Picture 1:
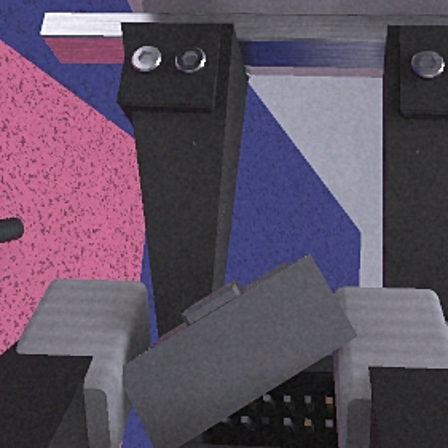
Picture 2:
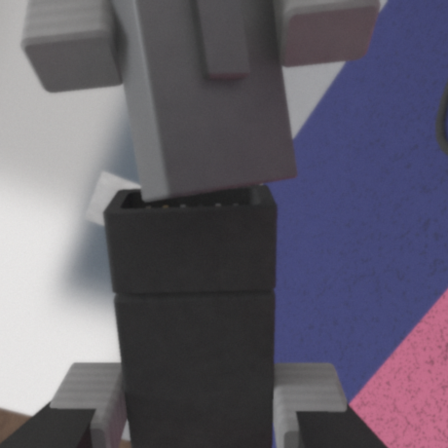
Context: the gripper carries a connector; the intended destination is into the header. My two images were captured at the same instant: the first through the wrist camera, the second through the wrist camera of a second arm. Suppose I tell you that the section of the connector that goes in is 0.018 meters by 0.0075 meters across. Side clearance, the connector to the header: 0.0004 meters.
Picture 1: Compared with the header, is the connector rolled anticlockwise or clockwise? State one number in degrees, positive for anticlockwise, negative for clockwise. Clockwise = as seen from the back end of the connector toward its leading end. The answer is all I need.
31.8

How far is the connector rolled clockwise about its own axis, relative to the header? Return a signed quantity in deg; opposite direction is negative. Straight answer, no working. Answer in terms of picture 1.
-31.8

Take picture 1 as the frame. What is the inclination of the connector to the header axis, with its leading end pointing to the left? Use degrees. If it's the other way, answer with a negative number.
6.5

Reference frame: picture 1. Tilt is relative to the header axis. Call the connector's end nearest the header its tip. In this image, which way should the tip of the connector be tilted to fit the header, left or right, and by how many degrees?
Right, 6.5 degrees

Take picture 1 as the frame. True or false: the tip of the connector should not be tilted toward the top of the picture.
True

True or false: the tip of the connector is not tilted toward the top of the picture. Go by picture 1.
False

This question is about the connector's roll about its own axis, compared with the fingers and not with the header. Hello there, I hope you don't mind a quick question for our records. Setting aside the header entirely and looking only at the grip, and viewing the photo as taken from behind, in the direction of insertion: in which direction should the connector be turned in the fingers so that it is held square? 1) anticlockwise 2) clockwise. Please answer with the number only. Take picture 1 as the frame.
2

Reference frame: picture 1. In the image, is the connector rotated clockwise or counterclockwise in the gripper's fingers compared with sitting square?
counterclockwise

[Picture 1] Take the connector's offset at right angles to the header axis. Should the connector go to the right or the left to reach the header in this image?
The right

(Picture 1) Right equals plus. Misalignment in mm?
-3.8 mm

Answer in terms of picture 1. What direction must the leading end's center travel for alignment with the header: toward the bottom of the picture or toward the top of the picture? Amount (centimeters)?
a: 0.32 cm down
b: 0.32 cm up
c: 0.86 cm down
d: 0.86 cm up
c

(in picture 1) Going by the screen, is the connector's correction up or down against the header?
The correction is down on the screen.

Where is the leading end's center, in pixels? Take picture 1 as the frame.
(239, 326)

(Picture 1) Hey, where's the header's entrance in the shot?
(275, 407)

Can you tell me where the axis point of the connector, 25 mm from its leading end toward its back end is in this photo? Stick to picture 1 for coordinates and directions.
(237, 351)

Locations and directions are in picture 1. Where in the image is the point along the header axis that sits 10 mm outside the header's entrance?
(267, 396)

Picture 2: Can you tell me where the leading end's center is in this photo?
(222, 189)

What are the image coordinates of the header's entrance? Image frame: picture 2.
(191, 197)

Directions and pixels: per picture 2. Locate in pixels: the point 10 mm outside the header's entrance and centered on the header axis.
(187, 124)

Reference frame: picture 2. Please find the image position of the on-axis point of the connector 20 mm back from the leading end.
(195, 18)

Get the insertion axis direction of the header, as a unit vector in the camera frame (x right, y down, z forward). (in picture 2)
[0.04, 0.93, 0.36]

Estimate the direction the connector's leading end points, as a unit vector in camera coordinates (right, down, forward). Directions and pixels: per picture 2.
[0.16, 0.98, 0.07]

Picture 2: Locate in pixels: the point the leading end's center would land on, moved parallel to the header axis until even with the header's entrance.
(223, 216)

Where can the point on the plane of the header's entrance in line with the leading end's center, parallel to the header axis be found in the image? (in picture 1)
(243, 332)

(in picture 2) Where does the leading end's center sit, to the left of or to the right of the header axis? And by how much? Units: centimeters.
Right, 0.41 cm
